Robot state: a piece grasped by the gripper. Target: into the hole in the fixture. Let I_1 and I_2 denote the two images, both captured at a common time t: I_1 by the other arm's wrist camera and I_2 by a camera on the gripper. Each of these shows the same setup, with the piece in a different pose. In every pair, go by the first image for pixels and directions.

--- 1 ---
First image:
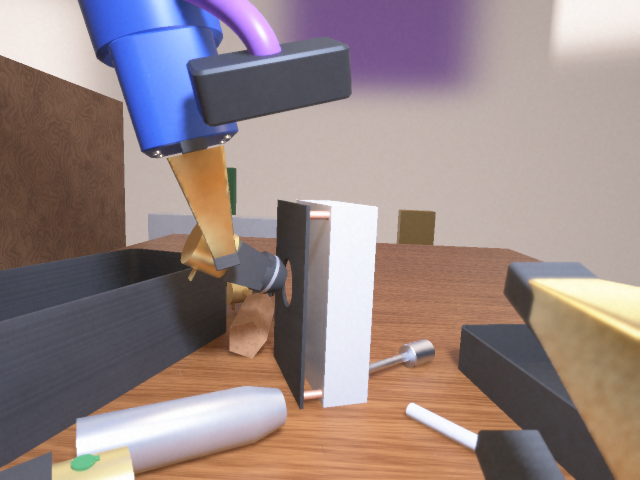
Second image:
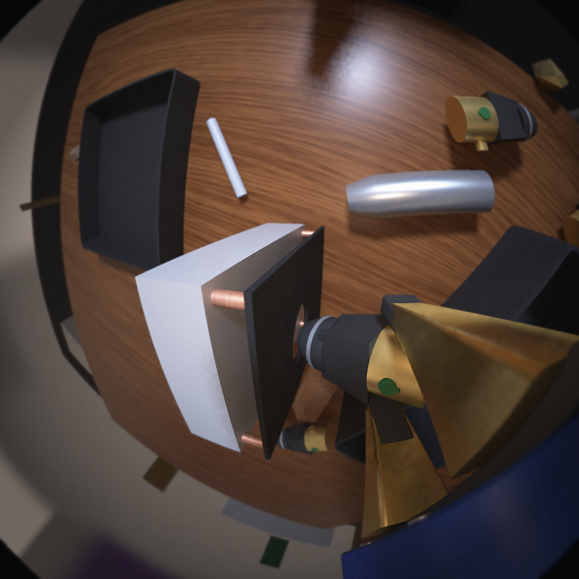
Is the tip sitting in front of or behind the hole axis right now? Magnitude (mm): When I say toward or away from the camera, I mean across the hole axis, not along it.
1.7 mm behind

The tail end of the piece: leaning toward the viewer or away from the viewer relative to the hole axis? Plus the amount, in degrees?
17 deg toward

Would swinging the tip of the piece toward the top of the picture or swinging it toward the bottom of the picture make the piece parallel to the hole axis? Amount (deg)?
23 deg up

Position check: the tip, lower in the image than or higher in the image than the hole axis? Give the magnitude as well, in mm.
1.8 mm higher

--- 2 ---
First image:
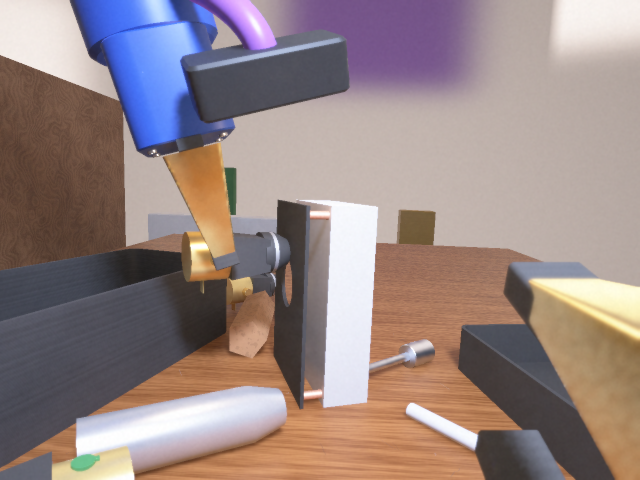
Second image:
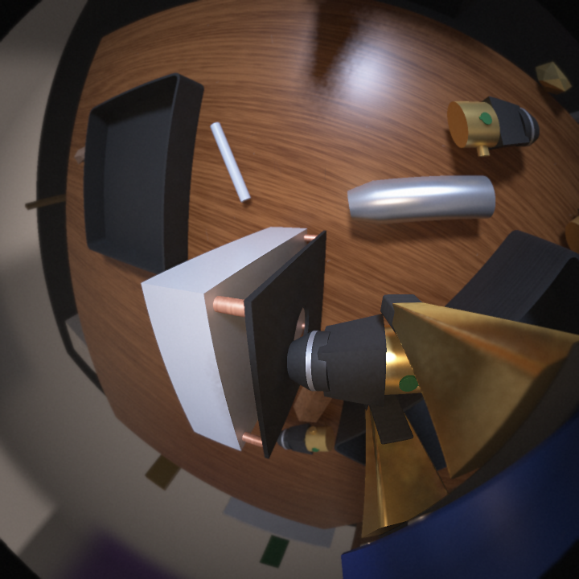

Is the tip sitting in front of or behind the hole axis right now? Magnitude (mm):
4.0 mm in front

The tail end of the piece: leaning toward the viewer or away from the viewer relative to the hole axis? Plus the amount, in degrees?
11 deg toward

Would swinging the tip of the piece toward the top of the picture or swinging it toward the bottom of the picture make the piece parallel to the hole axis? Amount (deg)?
3 deg down

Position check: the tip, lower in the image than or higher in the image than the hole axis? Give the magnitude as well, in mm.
20.5 mm higher

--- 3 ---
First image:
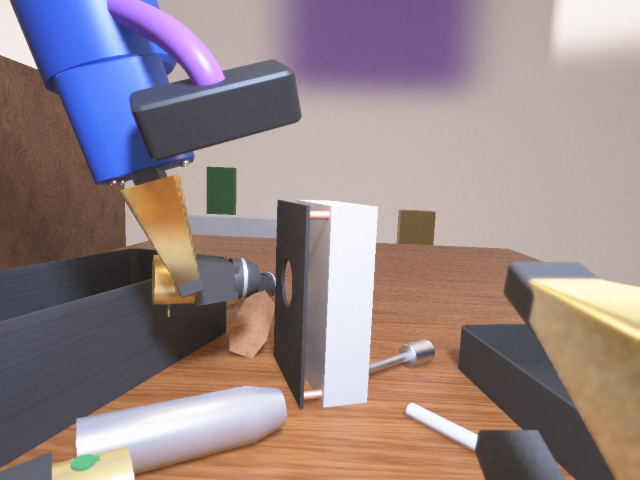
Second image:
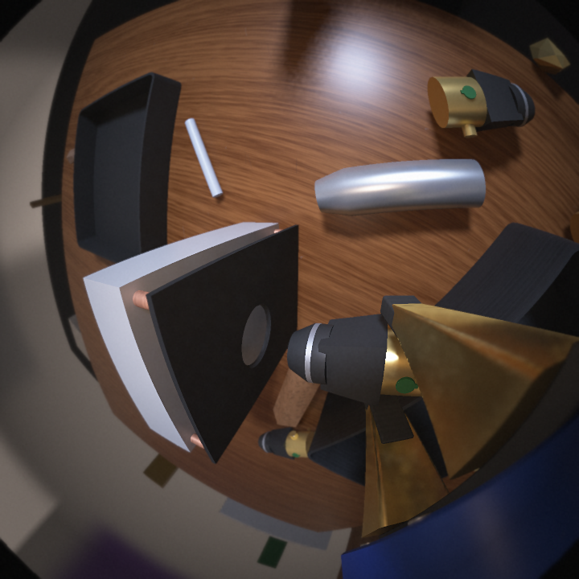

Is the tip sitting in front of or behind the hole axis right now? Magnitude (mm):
0.8 mm behind

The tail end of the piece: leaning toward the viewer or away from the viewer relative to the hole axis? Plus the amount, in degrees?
7 deg toward

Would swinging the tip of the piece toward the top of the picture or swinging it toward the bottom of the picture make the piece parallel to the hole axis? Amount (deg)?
1 deg up

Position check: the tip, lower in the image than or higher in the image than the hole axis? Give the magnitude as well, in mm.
3.2 mm higher

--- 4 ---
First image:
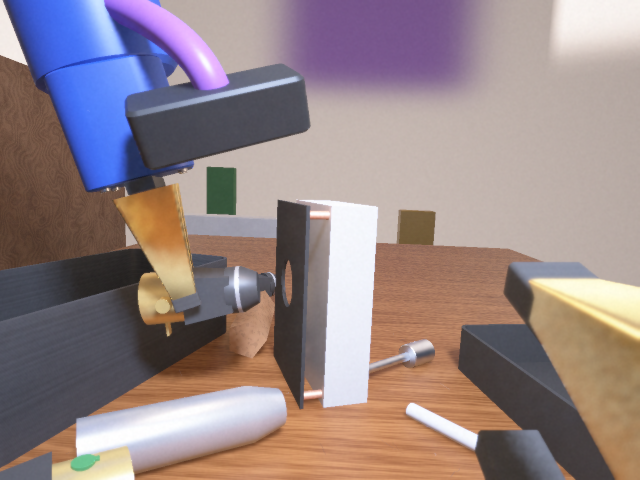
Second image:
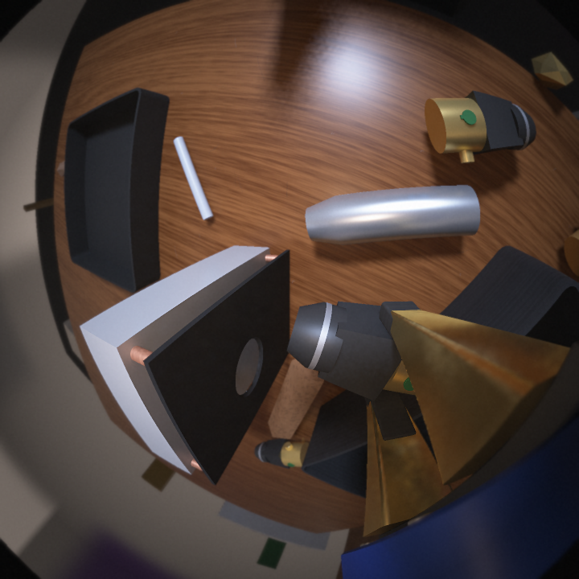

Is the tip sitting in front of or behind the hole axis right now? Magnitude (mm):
32.1 mm in front

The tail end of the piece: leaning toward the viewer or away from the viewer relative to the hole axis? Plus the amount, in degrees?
14 deg away

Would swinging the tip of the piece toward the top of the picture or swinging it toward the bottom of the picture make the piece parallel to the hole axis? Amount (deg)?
4 deg down

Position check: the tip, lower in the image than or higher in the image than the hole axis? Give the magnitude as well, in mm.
2.4 mm lower
